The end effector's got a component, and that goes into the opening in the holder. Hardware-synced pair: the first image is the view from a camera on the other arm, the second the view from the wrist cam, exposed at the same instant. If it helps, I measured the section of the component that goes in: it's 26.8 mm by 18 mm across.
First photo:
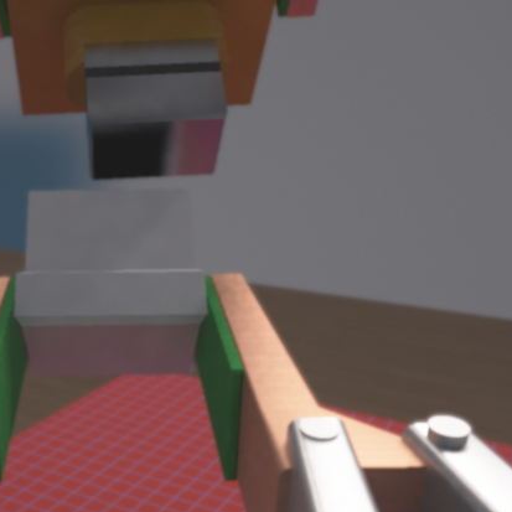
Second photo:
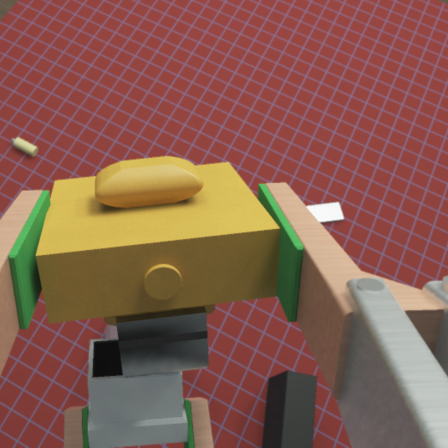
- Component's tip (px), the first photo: (156, 150)
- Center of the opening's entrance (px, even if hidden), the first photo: (109, 221)
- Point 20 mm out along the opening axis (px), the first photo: (108, 146)
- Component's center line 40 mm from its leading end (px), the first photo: (140, 9)
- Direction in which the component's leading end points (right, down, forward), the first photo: [0.06, 0.90, -0.44]
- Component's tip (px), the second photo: (163, 355)
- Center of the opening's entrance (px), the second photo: (133, 355)
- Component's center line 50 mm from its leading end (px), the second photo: (150, 214)
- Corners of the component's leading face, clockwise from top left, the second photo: (123, 344), (197, 335), (206, 367), (125, 377)
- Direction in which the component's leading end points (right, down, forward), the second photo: [0.08, 0.91, 0.40]
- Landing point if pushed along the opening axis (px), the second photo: (163, 376)
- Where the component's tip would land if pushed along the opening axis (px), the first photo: (157, 185)
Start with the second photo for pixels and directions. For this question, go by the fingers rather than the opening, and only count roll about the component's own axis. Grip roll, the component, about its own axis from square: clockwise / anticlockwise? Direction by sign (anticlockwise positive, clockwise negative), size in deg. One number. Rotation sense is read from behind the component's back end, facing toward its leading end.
4.7
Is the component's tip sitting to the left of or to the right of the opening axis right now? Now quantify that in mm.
Right, 10 mm
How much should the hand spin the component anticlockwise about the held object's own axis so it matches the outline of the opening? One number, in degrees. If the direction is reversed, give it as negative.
-0.8
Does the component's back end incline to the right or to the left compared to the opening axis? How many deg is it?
Left, 3.0°
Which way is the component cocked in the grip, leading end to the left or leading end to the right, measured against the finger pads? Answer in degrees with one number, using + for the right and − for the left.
3.0
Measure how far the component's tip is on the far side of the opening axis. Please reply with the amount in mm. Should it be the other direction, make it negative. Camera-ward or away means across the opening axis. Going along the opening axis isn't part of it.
-12
